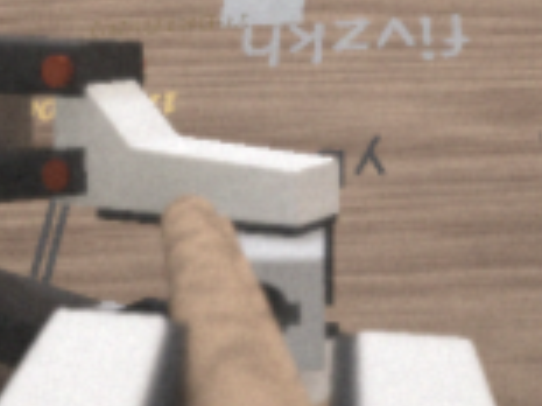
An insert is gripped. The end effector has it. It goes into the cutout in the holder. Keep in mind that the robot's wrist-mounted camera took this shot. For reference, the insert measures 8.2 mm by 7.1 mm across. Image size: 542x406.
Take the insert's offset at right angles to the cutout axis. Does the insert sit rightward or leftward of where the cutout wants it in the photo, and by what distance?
Leftward, 8 mm

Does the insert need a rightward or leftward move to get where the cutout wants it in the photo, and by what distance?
Rightward, 8 mm

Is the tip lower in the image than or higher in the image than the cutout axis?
higher

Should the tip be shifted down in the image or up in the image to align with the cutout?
down

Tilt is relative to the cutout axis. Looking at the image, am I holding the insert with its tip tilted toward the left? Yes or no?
Yes

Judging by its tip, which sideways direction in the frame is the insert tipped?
Left
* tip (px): (189, 223)
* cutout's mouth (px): (257, 314)
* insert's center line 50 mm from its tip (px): (219, 342)
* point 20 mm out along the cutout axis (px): (247, 364)
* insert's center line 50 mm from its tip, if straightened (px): (116, 342)
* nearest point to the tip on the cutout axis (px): (257, 316)
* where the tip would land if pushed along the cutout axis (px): (190, 222)
